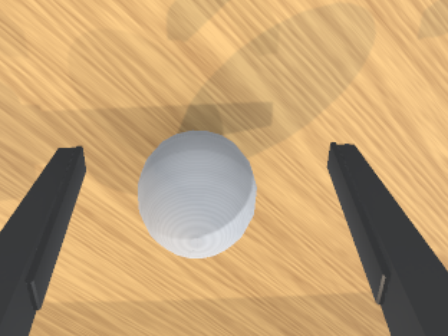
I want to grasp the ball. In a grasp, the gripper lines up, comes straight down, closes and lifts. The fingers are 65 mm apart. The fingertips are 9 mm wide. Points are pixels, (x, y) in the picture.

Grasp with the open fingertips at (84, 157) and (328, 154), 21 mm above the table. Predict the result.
It slips out as the fingers close.
